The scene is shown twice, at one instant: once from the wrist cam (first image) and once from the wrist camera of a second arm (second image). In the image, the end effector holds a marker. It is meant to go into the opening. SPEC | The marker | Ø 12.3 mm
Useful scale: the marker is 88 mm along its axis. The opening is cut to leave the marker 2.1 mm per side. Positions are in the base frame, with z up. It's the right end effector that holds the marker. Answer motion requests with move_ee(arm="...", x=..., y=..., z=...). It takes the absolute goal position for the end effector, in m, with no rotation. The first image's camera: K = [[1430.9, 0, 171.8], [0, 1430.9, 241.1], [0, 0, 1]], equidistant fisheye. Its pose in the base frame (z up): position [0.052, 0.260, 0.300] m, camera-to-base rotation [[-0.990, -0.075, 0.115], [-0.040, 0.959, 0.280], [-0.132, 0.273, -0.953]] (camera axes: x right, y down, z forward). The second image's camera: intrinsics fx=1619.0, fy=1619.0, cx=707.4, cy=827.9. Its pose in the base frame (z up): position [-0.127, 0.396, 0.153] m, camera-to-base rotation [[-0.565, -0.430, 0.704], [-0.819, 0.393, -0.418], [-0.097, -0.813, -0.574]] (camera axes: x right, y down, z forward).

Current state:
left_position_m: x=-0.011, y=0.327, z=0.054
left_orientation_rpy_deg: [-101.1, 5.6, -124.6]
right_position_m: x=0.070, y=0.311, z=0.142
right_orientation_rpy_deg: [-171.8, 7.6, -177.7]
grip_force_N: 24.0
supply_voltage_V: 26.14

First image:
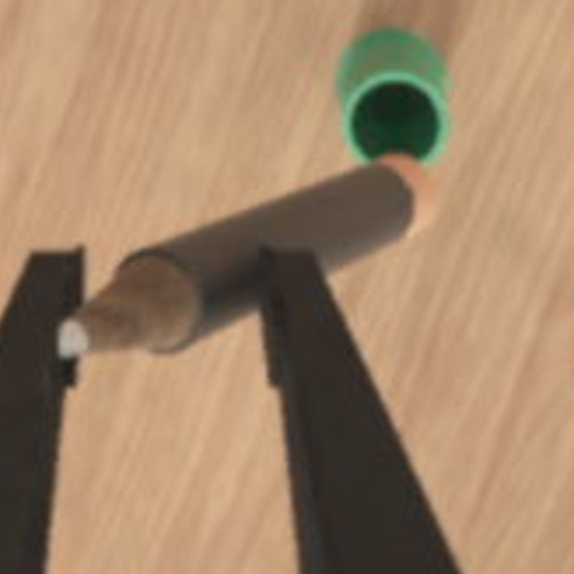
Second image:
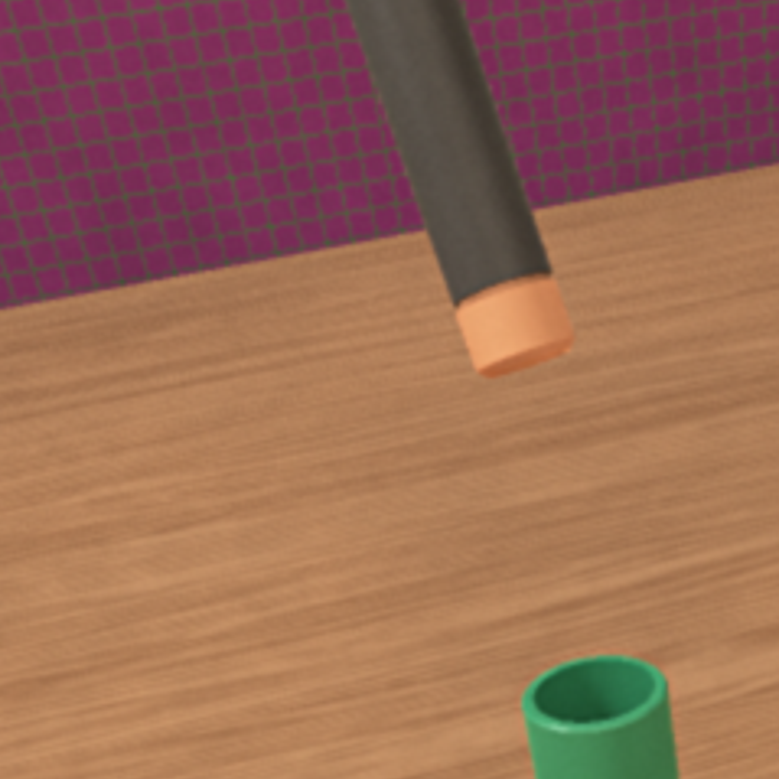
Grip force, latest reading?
24.0 N
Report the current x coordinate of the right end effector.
0.070 m
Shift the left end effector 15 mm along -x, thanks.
move_ee(arm="left", x=-0.026, y=0.327, z=0.054)
